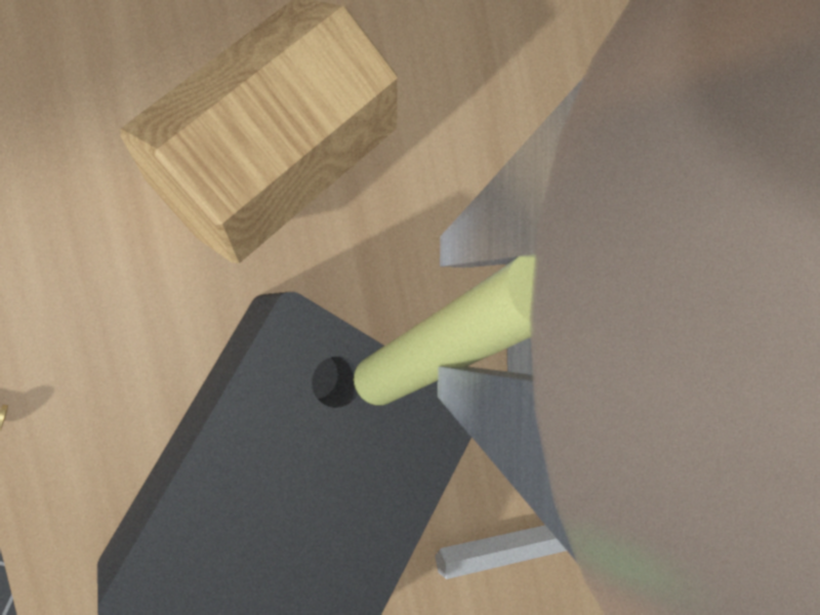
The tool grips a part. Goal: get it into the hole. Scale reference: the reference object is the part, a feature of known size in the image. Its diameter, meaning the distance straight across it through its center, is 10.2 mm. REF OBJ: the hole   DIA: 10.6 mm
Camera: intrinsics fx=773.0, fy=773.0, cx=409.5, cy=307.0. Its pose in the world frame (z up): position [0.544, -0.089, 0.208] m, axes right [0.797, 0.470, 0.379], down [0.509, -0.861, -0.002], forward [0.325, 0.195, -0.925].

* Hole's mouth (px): [336, 382]
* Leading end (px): [378, 380]
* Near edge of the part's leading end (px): [354, 374]
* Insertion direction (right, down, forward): [-0.38, 0.00, 0.93]
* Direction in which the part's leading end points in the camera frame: [-0.37, 0.27, 0.89]
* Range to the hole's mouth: 16.0 cm
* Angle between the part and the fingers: 16°
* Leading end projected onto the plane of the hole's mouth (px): [373, 379]
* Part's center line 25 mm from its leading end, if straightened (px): [426, 392]
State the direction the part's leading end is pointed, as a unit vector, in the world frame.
[0.13, -0.23, -0.96]
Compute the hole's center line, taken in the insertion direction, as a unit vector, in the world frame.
[0.00, 0.00, -1.00]
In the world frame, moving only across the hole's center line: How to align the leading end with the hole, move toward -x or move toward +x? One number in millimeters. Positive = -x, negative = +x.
7
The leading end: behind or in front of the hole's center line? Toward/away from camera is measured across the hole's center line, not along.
Behind
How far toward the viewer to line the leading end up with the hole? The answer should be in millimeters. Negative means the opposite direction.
7
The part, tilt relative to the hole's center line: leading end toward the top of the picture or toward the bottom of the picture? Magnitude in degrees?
15° down
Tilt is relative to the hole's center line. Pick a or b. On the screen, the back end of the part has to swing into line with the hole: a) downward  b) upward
a
